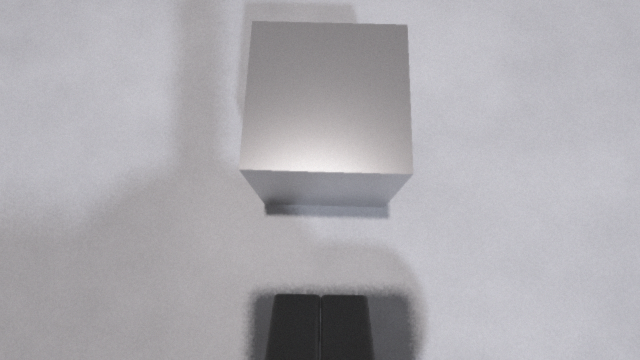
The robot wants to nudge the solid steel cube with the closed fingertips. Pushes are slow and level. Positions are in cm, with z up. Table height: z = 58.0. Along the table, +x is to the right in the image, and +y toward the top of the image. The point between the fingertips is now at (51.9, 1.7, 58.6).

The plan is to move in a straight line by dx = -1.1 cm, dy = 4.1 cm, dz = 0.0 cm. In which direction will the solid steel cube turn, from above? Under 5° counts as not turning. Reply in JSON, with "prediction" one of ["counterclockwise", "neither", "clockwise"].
{"prediction": "clockwise"}

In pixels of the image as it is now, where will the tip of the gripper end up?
(285, 170)

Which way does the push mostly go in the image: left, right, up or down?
up

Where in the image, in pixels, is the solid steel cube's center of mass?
(326, 126)

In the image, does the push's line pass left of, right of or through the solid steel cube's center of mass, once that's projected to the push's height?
Left of it
